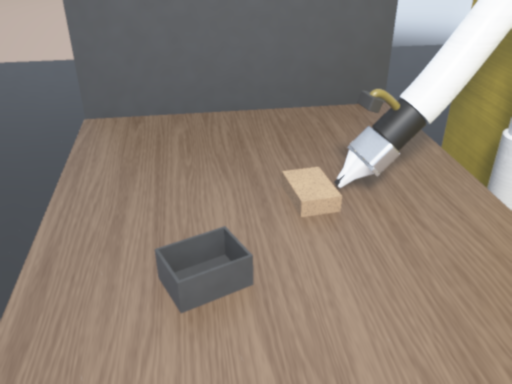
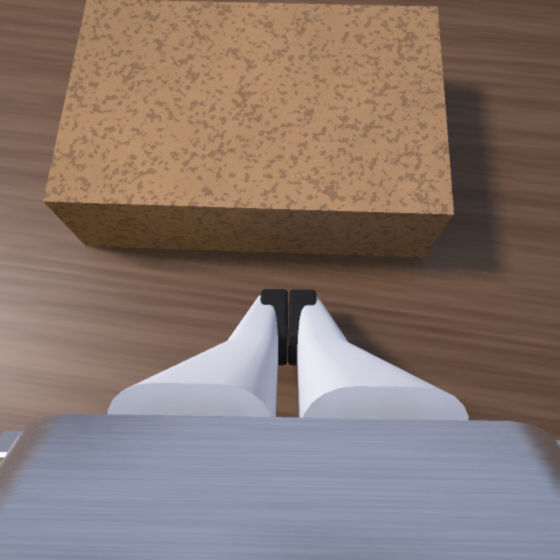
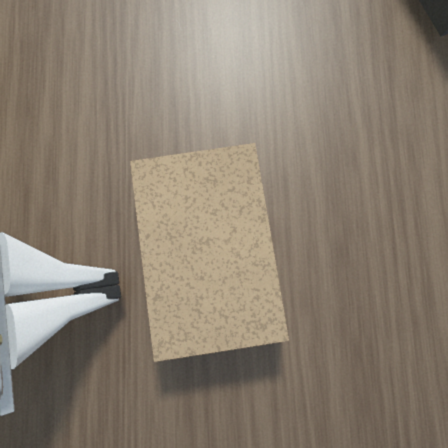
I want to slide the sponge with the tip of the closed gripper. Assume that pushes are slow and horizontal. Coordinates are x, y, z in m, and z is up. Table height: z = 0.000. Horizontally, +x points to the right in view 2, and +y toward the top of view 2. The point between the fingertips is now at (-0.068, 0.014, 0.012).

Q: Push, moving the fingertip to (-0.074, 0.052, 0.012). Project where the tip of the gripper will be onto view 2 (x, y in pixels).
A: (268, 185)

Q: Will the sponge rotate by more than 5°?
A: No.

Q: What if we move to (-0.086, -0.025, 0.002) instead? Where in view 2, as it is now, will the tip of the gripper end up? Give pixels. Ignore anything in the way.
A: (223, 445)
